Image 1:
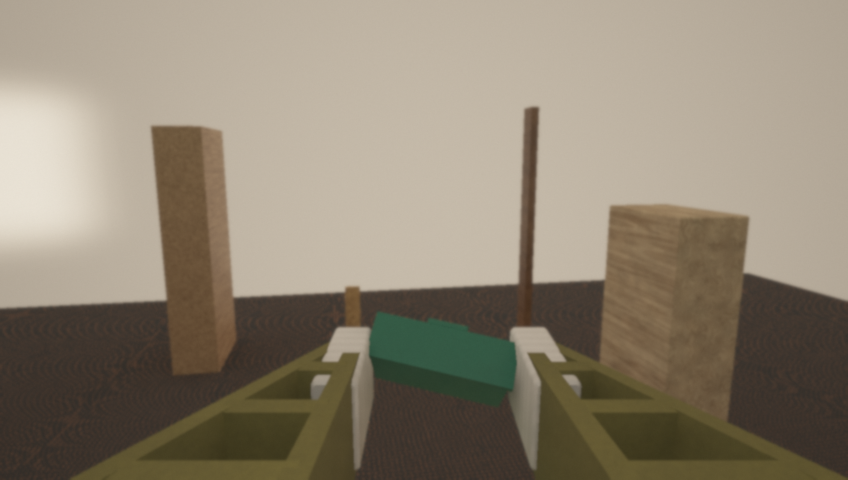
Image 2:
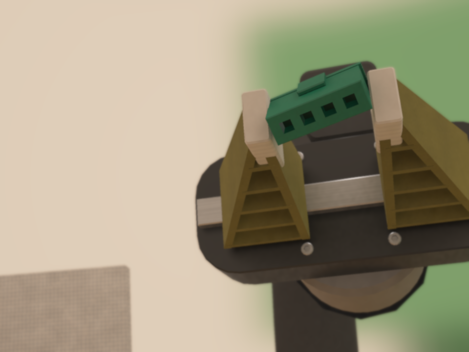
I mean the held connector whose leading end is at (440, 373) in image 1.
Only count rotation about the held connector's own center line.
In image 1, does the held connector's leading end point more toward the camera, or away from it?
away
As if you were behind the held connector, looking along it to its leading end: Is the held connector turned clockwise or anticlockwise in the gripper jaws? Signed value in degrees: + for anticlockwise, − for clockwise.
-13.4
